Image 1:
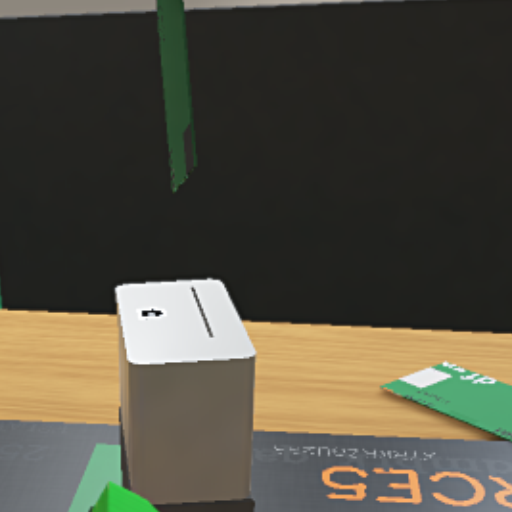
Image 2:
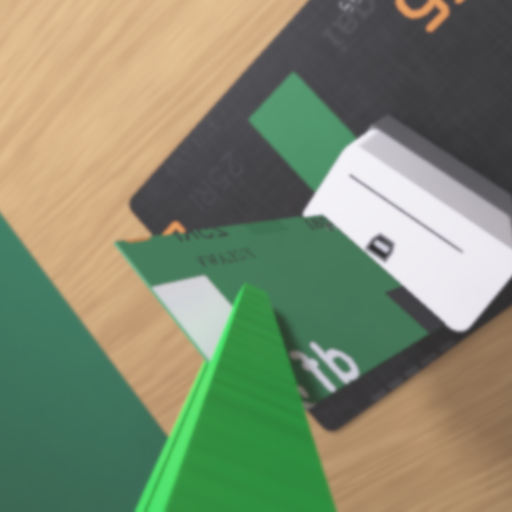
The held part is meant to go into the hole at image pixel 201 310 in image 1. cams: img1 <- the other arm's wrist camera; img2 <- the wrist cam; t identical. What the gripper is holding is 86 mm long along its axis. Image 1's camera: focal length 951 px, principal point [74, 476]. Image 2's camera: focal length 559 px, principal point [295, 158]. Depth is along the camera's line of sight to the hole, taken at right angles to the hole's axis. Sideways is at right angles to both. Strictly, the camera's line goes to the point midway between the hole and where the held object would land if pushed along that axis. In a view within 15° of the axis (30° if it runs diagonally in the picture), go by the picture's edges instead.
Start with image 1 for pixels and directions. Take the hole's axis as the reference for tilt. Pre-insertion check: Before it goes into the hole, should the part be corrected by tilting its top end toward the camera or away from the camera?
Its top end should be tilted 20° toward the camera.
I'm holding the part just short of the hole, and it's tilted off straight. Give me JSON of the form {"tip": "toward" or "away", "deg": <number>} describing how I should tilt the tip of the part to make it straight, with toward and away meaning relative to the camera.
{"tip": "away", "deg": 20}
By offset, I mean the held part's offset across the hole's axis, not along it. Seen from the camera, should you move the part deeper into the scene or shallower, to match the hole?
Deeper
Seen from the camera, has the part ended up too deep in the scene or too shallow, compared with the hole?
Too shallow
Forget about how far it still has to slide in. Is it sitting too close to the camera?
Yes
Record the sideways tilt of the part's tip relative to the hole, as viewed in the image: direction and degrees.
Right, 5°
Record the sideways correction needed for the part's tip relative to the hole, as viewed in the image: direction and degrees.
Left, 5°
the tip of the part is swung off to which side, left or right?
right
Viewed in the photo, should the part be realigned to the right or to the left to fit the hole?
Right
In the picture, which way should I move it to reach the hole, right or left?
right
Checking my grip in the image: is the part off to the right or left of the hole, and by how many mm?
Left, 6.1 mm
